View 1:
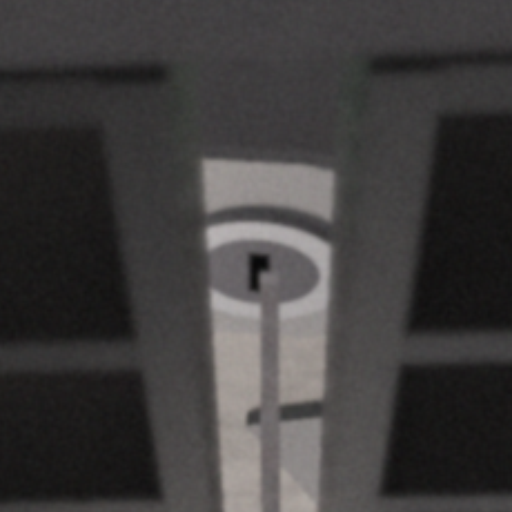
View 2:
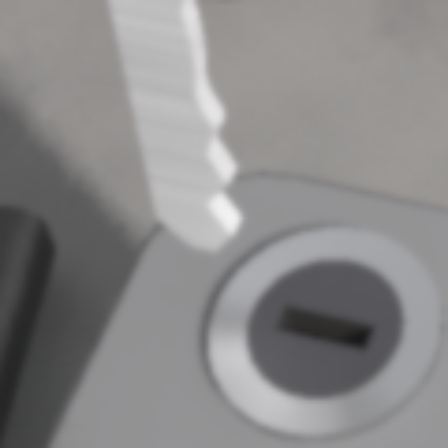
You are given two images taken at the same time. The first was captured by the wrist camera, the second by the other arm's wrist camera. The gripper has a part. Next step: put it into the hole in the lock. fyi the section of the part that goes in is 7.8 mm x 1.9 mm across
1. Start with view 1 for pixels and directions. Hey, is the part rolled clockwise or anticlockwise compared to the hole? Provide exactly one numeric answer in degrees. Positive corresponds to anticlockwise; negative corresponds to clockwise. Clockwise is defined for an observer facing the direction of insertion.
0
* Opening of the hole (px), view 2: (325, 327)
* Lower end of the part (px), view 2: (208, 240)

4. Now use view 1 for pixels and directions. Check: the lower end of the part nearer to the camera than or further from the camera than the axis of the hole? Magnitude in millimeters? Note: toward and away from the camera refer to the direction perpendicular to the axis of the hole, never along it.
Nearer, 11 mm

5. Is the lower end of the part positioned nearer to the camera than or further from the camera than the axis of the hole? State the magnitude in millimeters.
Nearer, 11 mm
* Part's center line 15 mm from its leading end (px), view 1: (270, 405)
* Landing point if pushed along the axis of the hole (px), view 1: (275, 221)
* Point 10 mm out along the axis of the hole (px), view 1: (250, 351)
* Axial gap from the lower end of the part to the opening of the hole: 7 mm

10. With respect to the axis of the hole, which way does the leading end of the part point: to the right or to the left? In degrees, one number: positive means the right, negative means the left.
-6

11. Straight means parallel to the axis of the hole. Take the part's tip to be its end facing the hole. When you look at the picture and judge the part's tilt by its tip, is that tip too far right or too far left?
The tip is too far left.
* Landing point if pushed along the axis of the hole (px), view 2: (221, 283)
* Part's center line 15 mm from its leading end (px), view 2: (185, 127)
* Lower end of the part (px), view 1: (269, 278)
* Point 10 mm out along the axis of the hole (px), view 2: (309, 267)
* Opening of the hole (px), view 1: (259, 272)
